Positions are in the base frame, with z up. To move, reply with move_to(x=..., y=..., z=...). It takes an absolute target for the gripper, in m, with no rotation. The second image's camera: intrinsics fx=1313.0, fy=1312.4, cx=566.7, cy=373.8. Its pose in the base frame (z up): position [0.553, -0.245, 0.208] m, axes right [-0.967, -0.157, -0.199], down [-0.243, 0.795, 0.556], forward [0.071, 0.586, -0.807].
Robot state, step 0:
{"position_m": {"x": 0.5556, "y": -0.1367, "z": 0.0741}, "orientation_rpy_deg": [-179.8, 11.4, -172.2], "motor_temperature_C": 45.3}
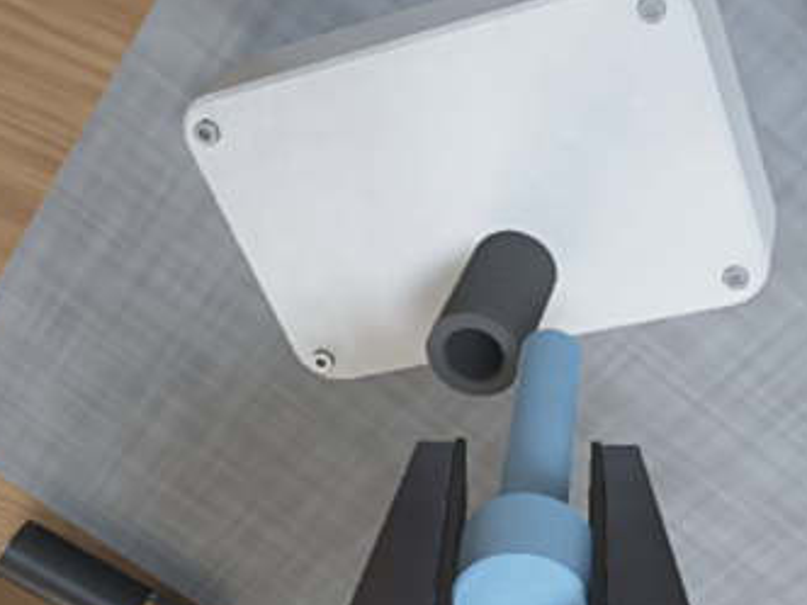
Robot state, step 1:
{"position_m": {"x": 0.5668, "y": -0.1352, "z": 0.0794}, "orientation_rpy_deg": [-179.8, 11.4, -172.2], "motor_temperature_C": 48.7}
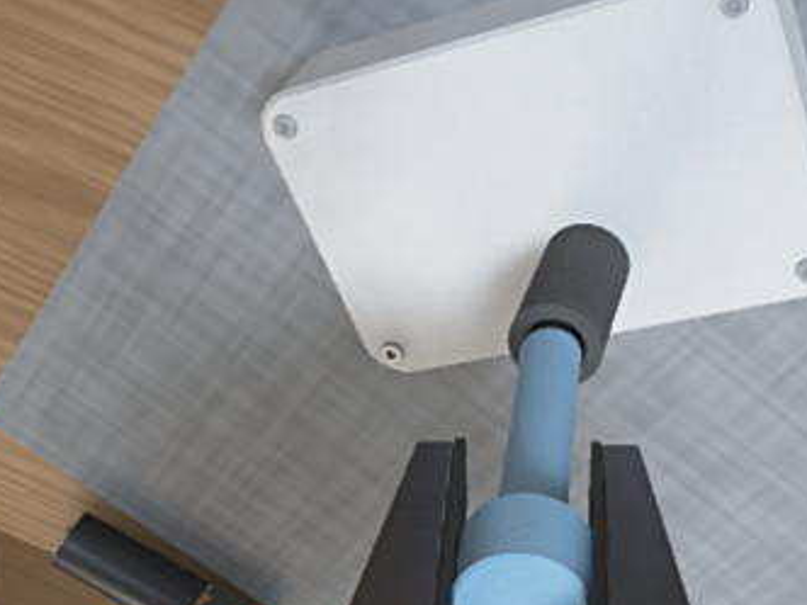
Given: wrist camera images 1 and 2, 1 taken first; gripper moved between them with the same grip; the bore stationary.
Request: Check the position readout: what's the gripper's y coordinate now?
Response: -0.1352

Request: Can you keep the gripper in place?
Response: move_to(x=0.5668, y=-0.1352, z=0.0794)

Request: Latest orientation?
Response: [-179.8, 11.4, -172.2]

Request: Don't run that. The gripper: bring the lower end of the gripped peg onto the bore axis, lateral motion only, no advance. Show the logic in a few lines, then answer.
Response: Now at {"x": 0.5668, "y": -0.1352, "z": 0.0794}
Move by {"x": 0.0003, "y": 0.0029, "z": 0.0000}
x: 0.5668 + 0.0003 = 0.5671
y: -0.1352 + 0.0029 = -0.1323
z: 0.0794 + 0.0000 = 0.0794
So: move_to(x=0.5671, y=-0.1323, z=0.0794)

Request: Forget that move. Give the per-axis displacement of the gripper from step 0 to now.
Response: {"x": 0.0112, "y": 0.0015, "z": 0.0053}
